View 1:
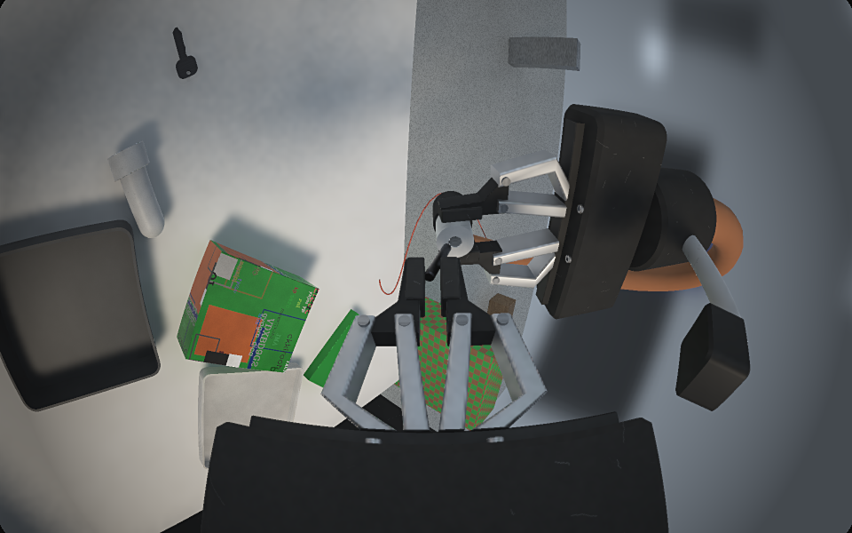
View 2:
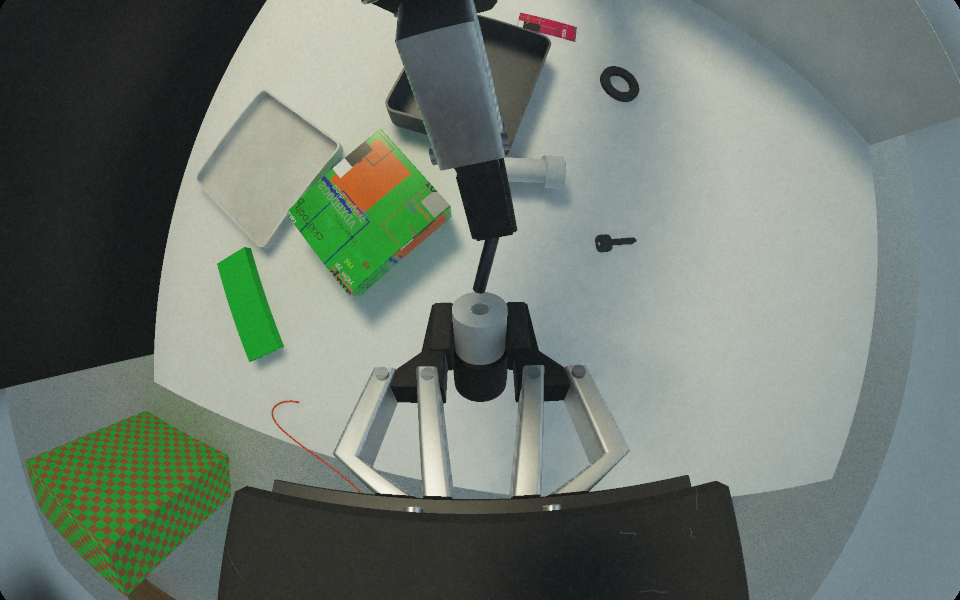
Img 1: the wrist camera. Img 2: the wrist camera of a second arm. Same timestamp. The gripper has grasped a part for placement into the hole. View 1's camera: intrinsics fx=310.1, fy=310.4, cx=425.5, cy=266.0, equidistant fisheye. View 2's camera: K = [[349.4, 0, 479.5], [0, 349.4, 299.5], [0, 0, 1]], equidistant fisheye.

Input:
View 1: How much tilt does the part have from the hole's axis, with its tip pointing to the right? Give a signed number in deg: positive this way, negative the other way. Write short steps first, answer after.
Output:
Tip at [447, 247]
30 mm back along its center line: [433, 269]
If it were straight, that would be at [450, 285]
The difference has a component of 15.2 px to the left
At about 2.29 px/mm, that's 15.2 / 2.29 = 6.6 mm
Its back end leans asin(6.6 / 30) = 13° that way, so its tip points to the right
So: +13
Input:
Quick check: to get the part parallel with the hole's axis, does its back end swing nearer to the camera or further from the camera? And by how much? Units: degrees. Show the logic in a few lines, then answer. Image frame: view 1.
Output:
Tip at [447, 247]
30 mm back along its center line: [433, 269]
If it were straight, that would be at [450, 285]
The difference has a component of 14.2 px nearer to the camera
At about 1.79 px/mm, that's 14.2 / 1.79 = 7.9 mm
Its back end leans asin(7.9 / 30) = 15° that way, so its tip points further from the camera
So: further, 15°
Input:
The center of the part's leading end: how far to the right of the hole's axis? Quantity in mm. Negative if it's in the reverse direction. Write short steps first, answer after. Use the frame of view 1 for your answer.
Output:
Tip at [447, 247], hole at [455, 242]
Gap along the axis ≈ 4.2 mm
Pushed straight in, it lands at [446, 243]
Its miss has a component of 8.5 px to the left
Scale that way ≈ 1.89 px/mm
Offset = 8.5 / 1.89 = 4.5 mm
So: -4.5
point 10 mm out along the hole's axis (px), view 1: [456, 252]
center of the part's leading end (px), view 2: [478, 291]
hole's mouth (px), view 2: [479, 308]
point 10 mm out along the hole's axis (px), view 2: [479, 286]
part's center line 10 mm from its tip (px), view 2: [485, 266]
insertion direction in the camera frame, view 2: [0.01, 0.78, 0.63]
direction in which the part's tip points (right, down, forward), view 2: [-0.23, 0.89, 0.40]
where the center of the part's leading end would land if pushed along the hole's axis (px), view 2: [478, 300]
